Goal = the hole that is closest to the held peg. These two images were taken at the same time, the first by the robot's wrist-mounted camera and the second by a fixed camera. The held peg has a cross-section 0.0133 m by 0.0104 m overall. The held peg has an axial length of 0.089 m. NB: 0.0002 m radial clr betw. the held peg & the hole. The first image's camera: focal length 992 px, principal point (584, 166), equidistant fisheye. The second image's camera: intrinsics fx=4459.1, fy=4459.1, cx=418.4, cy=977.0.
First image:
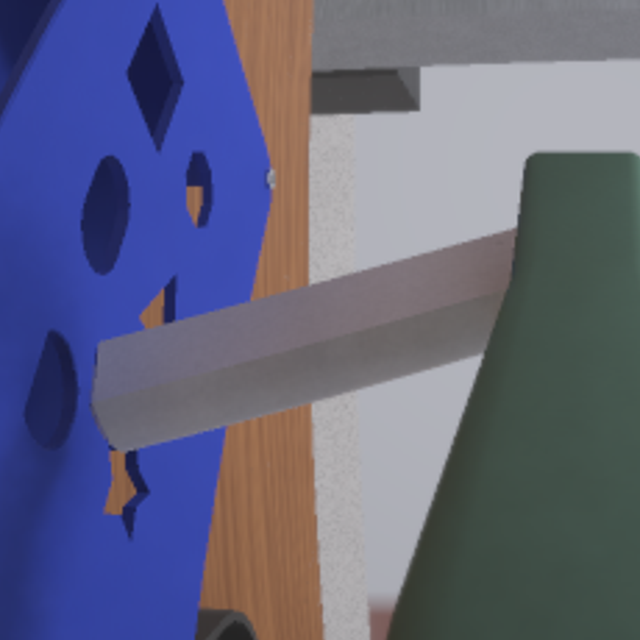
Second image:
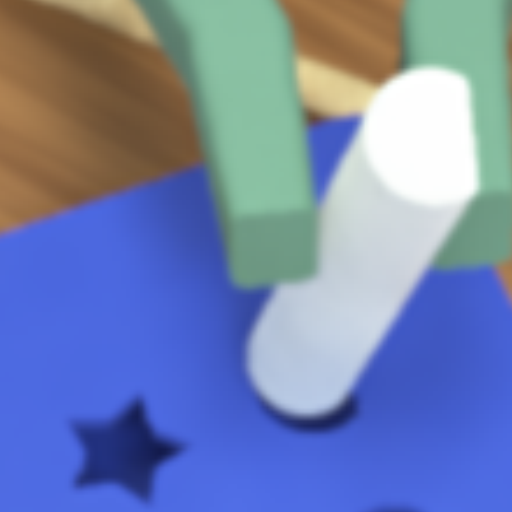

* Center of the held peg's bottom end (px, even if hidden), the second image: (303, 360)
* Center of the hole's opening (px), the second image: (313, 382)
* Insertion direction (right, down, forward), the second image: [-0.04, 0.38, 0.92]
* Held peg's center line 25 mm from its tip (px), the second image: (335, 304)
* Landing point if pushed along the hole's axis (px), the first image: (56, 395)

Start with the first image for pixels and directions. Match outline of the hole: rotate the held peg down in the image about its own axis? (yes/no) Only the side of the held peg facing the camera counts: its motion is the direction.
Yes

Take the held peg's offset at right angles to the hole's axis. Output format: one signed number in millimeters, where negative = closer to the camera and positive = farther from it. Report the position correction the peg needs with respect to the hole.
-1.3

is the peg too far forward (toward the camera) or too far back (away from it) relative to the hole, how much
too far back, 1.3 mm
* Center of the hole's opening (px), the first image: (51, 389)
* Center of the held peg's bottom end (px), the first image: (102, 397)
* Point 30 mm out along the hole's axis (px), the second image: (317, 246)
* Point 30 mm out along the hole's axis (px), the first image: (295, 396)

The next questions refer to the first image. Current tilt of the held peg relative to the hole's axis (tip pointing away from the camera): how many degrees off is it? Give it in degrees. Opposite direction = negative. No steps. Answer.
-8

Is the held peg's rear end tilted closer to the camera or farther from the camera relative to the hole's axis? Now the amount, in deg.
8° farther
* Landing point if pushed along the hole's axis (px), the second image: (302, 387)
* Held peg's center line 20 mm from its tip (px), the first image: (264, 354)

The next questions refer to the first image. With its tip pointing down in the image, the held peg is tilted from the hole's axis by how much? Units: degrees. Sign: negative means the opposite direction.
15

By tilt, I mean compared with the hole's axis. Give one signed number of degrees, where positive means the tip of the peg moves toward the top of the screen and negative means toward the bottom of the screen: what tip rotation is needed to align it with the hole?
15
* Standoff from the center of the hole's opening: 6.2 mm
